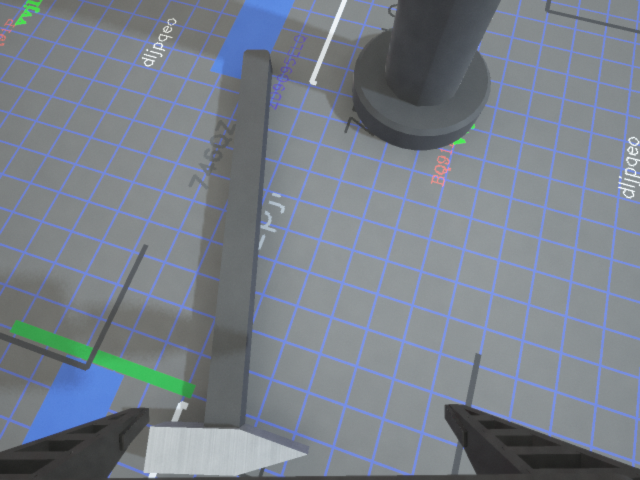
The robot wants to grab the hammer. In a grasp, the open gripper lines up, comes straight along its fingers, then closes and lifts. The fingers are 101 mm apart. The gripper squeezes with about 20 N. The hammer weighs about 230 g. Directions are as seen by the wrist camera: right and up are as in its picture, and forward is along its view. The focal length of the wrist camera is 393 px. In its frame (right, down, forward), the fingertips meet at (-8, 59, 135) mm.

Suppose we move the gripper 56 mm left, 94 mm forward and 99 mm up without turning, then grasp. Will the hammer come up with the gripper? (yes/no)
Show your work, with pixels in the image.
Open fingertips: (123, 172) and (296, 169)
Their height above the table: 28 mm
Way in: clear.
Between the pads: nothing. They close 12 mm short of it.
Answer: no

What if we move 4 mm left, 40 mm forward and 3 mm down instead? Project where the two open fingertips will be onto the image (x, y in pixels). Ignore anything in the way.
(180, 381) and (407, 378)

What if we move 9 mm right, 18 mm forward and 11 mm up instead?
(192, 366) and (453, 363)
